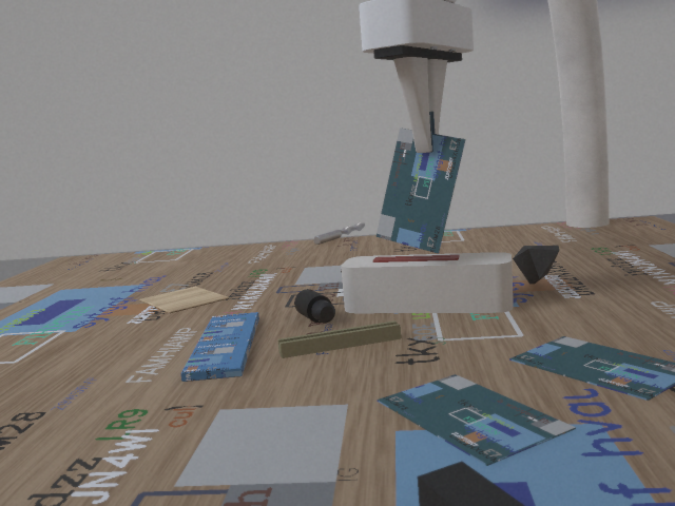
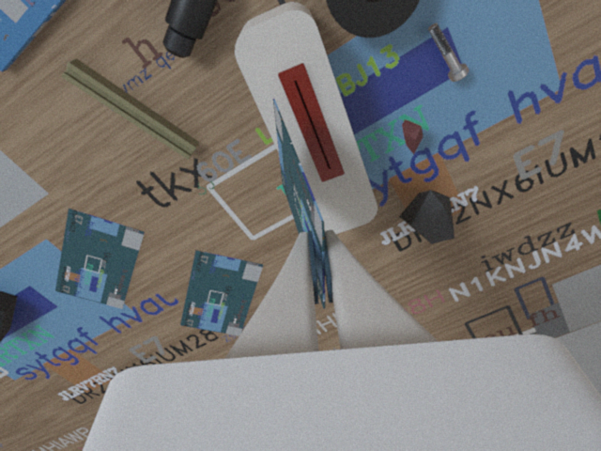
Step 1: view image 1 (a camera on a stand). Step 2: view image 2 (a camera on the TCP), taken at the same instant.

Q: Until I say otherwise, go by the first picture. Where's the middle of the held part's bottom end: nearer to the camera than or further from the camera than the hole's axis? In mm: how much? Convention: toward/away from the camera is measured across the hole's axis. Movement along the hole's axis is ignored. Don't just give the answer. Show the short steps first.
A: The first picture: tip at (406, 245), hole at (415, 257)
The second picture: tip at (278, 144), hole at (313, 127)
Let g be the gap along the axis, d the offset away from the first picture's camera, and s the offset to the right in the first picture
s ≈ -6.6 mm
In the first picture it looks 10.1 mm out along the axis: 0.98 g + 0.2 d = 10.1
In the second picture it looks -19.6 mm across the axis (right is positive): 0.94 d + 0.35 s = -19.6
Solving: g = 14.1 mm, d = -18.4 mm
=> Nearer, 18.4 mm

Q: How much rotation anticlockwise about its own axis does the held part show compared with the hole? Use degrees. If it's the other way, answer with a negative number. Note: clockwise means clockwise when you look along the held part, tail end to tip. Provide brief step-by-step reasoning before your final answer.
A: Across its tip, its midline runs from (377, 237) to (436, 253)
Matched to the hole, that would run from (374, 237) to (439, 252)
So it's rolled about 17° clockwise
=> -17

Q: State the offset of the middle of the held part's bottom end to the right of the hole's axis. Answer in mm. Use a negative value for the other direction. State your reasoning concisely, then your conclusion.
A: Tip at (406, 245), hole at (415, 257)
Gap along the axis ≈ 14.2 mm
Pushed straight in, it lands at (407, 263)
Its miss has a component of 8.4 px to the left
Scale that way ≈ 1.28 px/mm
Offset = 8.4 / 1.28 = 6.6 mm
=> -6.6

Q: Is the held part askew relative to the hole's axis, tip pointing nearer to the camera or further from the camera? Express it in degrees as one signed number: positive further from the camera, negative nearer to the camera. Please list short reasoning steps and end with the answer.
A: If it were straight, the held part would be seen about 79° from end-on
It's seen about 84° from end-on
Its tail end leans 84 - 79 = 5° further from the camera, so its tip points nearer to the camera
=> -5

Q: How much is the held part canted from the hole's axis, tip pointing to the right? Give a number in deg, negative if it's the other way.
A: -16

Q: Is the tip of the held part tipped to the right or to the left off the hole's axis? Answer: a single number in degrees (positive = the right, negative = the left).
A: -16
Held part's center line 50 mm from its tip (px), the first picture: (421, 180)
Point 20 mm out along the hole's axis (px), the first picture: (414, 233)
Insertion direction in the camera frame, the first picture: [0.09, 0.98, 0.20]
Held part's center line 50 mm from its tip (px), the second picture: (301, 208)
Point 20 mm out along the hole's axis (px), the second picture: (316, 141)
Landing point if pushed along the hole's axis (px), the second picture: (278, 134)

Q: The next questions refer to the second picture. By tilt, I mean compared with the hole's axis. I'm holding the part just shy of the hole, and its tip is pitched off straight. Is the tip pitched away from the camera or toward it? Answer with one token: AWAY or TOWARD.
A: TOWARD

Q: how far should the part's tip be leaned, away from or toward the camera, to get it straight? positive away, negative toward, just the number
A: +13°
